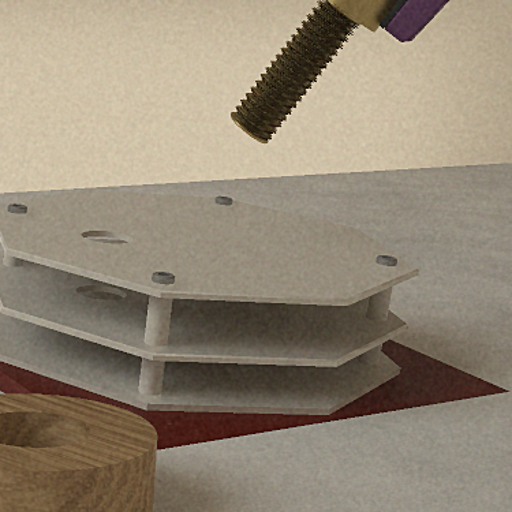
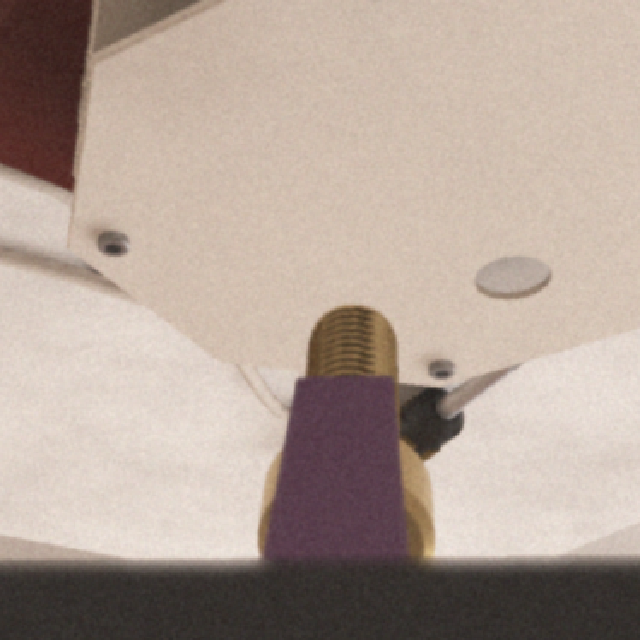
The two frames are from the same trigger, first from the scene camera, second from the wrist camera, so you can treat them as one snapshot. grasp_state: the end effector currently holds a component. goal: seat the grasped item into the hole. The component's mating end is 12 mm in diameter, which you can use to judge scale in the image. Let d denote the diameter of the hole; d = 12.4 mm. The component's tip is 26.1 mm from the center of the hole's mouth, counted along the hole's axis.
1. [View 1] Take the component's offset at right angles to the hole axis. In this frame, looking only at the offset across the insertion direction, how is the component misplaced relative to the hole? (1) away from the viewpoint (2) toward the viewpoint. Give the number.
1
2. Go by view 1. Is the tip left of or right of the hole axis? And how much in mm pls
Right, 31 mm
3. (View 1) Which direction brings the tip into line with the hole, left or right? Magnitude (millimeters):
Left, 31 mm
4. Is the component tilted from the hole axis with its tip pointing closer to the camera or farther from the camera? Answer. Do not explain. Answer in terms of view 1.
Farther
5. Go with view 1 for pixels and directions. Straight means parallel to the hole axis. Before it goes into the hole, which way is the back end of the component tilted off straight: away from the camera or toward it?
The back end is tilted 6° toward the camera.
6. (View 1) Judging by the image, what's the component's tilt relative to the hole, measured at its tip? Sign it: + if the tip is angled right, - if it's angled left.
-30°
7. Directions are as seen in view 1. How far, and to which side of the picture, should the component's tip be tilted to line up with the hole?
30° to the right
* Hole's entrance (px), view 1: (106, 236)
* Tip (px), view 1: (248, 129)
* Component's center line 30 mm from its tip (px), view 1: (327, 28)
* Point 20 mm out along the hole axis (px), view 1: (115, 153)
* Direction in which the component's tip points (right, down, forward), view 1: [-0.57, 0.72, 0.39]
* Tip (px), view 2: (353, 341)
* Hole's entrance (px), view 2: (512, 278)
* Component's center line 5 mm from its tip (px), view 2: (352, 360)
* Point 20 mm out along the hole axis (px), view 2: (524, 388)
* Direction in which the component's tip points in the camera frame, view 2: [0.05, -0.52, 0.85]
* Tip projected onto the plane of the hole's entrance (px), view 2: (347, 185)
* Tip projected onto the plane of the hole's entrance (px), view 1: (234, 233)
